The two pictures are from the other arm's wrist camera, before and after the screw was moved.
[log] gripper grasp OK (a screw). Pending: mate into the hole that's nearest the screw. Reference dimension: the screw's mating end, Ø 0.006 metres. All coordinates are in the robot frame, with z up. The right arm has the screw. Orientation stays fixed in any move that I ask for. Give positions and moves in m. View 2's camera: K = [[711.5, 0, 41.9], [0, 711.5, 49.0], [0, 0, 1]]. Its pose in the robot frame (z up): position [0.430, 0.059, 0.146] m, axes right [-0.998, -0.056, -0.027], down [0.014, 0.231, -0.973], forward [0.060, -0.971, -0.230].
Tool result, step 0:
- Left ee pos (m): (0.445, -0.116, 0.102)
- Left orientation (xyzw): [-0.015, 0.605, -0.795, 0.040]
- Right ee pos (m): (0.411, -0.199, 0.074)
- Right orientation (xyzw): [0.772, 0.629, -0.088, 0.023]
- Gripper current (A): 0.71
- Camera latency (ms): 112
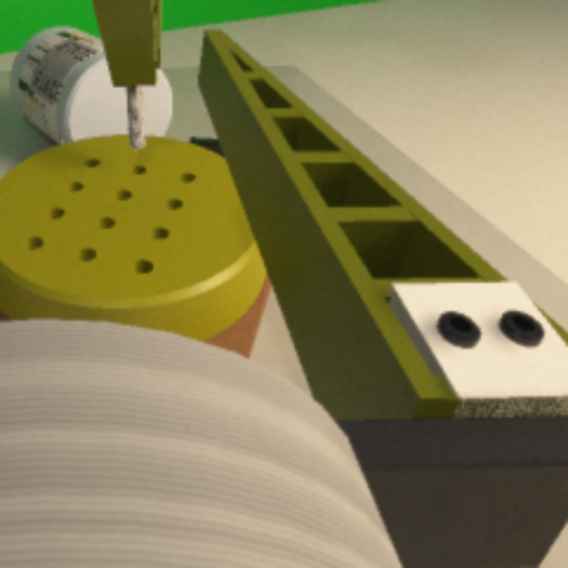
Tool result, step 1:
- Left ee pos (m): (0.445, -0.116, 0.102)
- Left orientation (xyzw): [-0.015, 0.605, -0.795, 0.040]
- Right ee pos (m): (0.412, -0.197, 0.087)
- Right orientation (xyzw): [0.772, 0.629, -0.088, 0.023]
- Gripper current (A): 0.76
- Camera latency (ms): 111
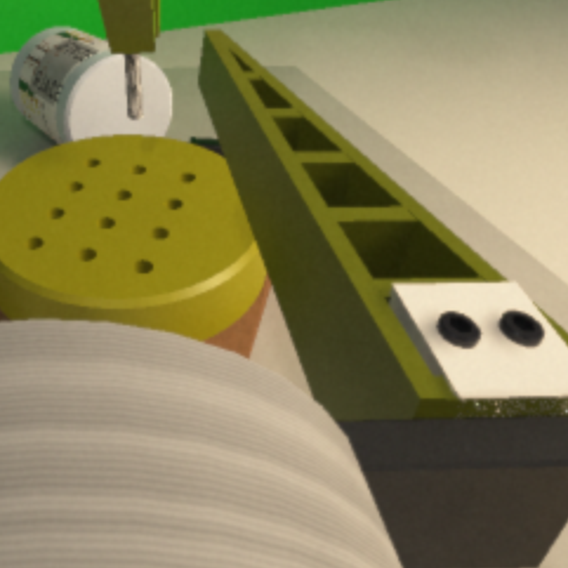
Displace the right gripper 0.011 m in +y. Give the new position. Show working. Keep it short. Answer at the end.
Now at (0.412, -0.197, 0.087)
Move by (0.000, 0.011, 0.000)
x: 0.412 + 0.000 = 0.412
y: -0.197 + 0.011 = -0.186
z: 0.087 + 0.000 = 0.087
So: (0.412, -0.186, 0.087)
